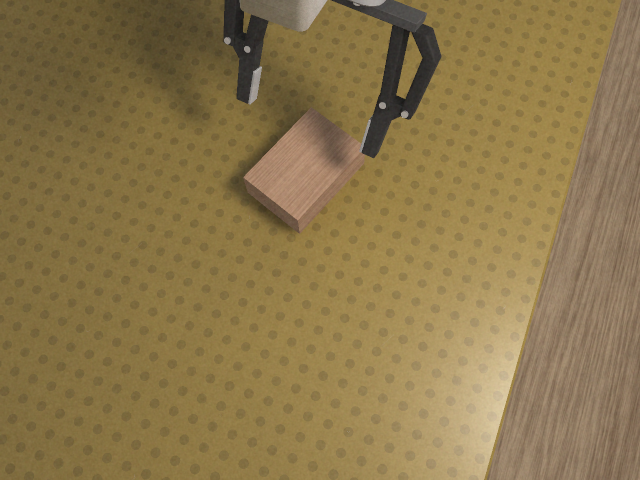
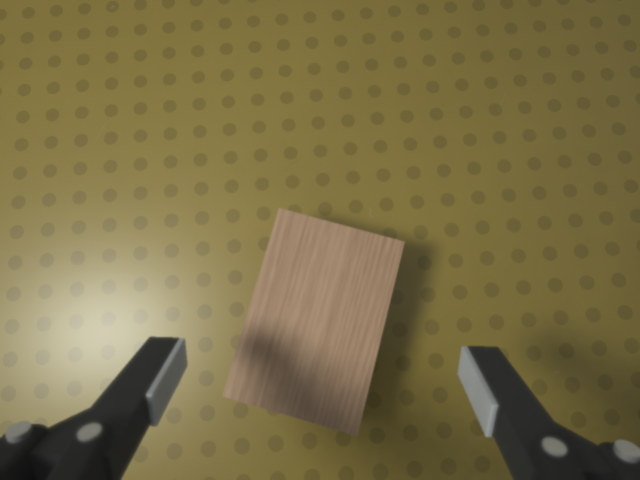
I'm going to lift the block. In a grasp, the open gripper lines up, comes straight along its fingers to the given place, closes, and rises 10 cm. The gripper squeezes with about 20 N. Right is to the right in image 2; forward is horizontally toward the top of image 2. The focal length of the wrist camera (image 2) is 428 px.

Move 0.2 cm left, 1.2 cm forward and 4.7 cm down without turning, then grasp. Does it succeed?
Yes.

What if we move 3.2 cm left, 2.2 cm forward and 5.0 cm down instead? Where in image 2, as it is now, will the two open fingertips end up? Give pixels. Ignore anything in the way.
(151, 290) and (344, 296)

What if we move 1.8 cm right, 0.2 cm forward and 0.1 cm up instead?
(245, 343) and (520, 351)

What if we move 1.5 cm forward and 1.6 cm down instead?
(203, 303) and (442, 310)
